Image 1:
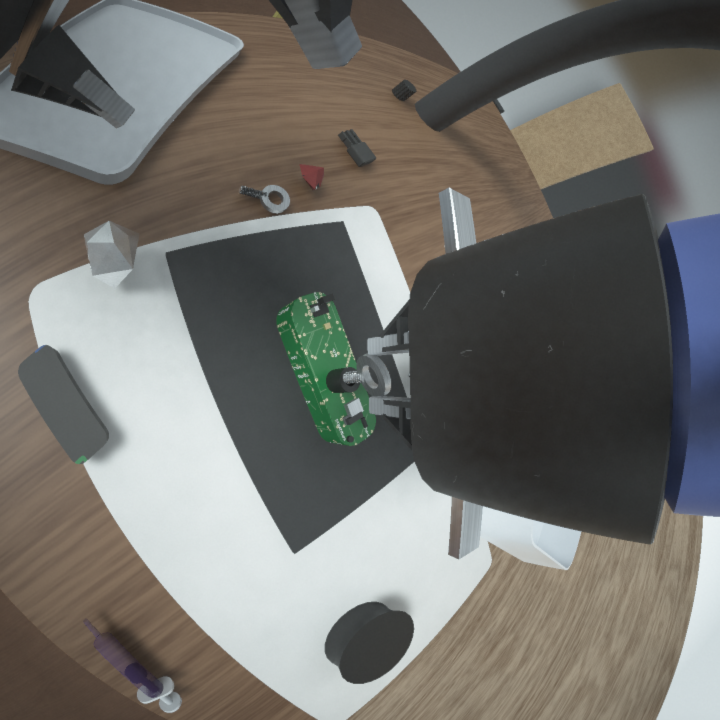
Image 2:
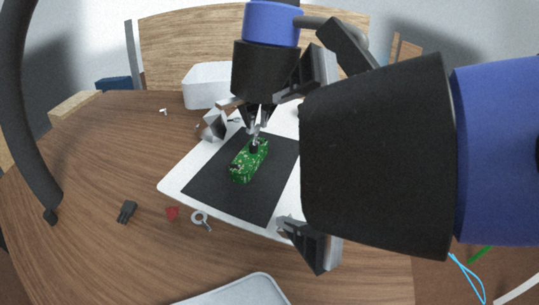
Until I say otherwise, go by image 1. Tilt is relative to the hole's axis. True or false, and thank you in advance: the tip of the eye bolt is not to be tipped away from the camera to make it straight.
True
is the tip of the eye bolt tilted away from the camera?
yes
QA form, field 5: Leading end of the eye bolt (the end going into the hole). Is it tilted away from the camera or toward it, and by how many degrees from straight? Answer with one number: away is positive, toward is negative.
8°
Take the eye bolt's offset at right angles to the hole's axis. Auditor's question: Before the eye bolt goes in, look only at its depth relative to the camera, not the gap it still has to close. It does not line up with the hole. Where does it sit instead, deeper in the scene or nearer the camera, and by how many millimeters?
Nearer the camera, 2 mm
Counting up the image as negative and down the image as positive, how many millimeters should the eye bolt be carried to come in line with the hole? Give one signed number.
+1 mm
